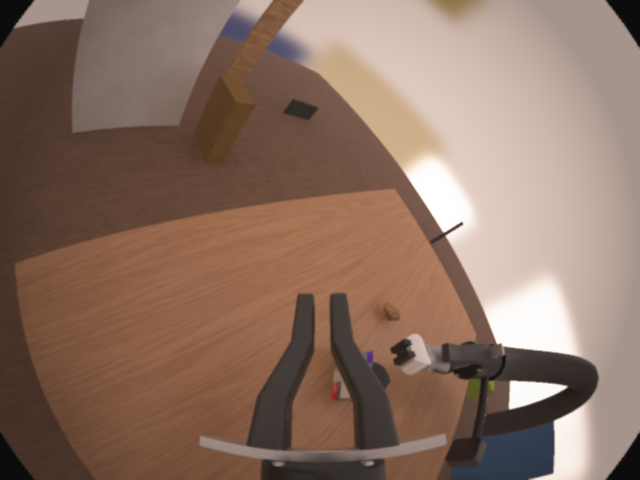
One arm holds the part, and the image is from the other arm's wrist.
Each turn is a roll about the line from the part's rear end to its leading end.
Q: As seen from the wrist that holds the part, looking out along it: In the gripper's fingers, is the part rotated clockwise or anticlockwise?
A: clockwise
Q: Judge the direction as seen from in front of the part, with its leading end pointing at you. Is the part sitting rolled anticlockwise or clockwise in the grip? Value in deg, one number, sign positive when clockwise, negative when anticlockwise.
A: -18
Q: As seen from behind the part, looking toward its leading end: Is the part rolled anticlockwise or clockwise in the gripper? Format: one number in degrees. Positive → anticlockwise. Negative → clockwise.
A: -18
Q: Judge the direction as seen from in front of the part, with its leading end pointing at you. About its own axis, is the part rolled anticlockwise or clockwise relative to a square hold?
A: anticlockwise
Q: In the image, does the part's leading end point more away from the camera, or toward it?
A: toward
